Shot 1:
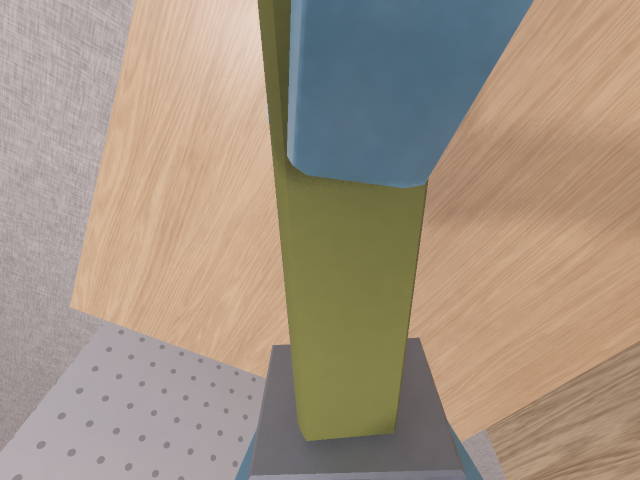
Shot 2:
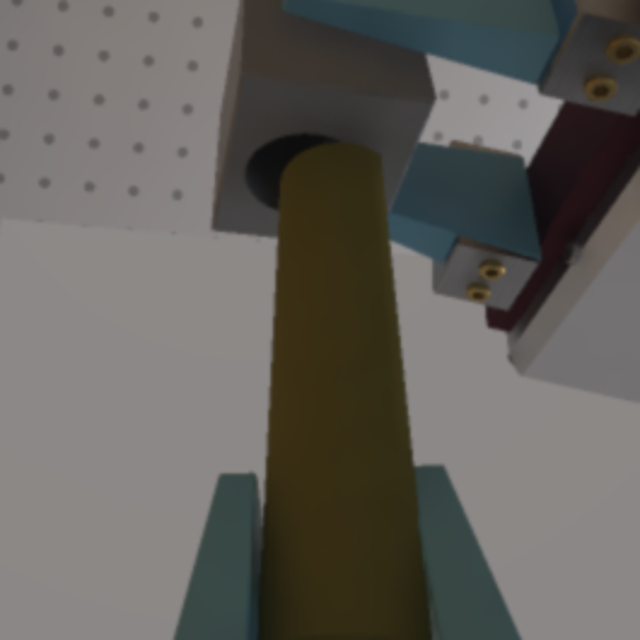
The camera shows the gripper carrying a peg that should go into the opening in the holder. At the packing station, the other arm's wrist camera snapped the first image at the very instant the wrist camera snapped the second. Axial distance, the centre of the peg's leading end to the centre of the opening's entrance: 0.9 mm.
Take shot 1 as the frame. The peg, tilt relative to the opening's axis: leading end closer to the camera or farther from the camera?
closer
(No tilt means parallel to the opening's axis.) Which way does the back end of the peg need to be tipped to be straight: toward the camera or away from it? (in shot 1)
The back end needs to be tipped toward the camera.
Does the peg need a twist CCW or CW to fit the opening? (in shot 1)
It needs a 5° twist CW.
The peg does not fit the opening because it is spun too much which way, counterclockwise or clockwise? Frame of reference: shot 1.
counterclockwise
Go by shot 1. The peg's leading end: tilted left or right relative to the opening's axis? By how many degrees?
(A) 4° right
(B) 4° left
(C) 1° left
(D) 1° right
B
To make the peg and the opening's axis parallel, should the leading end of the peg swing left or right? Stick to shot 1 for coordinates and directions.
right
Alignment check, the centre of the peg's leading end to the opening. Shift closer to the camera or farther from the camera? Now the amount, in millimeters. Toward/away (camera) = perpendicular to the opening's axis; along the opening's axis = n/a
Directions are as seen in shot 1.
6.2 mm farther
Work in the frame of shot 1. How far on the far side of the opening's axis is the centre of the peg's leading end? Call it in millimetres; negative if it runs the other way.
-6.2
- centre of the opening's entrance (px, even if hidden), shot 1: (343, 388)
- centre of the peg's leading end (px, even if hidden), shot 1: (346, 412)
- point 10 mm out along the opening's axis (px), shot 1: (340, 358)
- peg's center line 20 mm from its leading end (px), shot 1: (347, 341)
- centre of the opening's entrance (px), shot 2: (303, 176)
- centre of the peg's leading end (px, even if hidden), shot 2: (339, 182)
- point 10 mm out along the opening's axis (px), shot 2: (305, 220)
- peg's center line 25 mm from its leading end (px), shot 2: (343, 299)
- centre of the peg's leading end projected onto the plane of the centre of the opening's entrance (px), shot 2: (338, 178)
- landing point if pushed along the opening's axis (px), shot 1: (346, 414)
